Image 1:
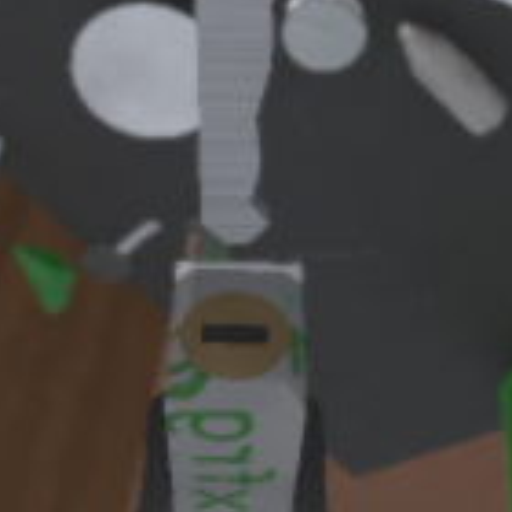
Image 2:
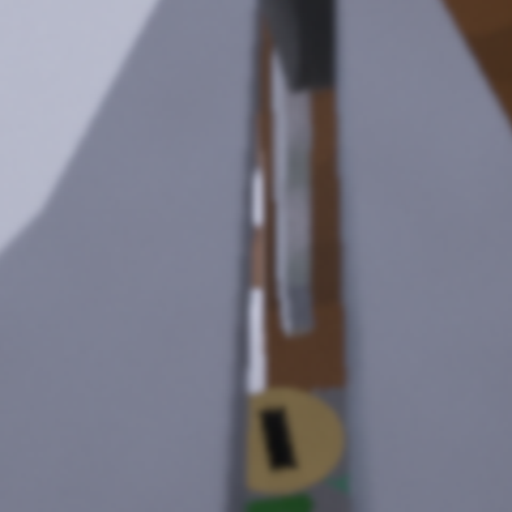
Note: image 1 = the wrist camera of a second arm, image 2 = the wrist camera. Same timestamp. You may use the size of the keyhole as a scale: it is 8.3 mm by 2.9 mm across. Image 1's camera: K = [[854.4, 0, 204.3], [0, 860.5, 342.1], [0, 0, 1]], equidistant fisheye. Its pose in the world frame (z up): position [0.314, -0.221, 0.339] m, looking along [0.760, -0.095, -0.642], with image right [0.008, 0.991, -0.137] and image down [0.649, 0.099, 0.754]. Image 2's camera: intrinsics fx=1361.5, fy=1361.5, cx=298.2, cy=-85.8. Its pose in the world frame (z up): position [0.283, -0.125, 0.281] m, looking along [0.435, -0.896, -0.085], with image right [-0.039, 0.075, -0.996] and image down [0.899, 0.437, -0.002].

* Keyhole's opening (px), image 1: (234, 334)
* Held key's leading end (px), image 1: (236, 236)
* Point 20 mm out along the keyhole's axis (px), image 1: (237, 214)
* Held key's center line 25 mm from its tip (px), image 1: (239, 42)
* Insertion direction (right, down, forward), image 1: [0.02, 0.61, 0.79]
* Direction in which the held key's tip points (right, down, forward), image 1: [0.01, 0.61, 0.79]
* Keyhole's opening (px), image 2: (277, 438)
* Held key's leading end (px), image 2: (296, 326)
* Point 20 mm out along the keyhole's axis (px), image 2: (273, 286)
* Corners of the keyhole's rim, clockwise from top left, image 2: (257, 410), (285, 406), (298, 468), (269, 472)
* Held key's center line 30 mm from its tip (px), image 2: (291, 66)
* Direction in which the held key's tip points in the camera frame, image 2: [0.01, 0.90, 0.44]
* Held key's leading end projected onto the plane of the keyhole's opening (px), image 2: (298, 435)
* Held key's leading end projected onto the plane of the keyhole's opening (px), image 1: (235, 320)

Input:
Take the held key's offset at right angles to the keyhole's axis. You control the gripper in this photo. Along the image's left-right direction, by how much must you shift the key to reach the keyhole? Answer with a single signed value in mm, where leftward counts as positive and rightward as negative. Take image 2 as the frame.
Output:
+2 mm

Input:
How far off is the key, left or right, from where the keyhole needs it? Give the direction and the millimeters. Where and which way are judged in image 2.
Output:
2 mm right

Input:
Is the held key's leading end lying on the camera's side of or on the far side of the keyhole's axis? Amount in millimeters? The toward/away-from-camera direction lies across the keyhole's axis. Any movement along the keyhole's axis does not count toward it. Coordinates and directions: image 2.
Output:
0 mm
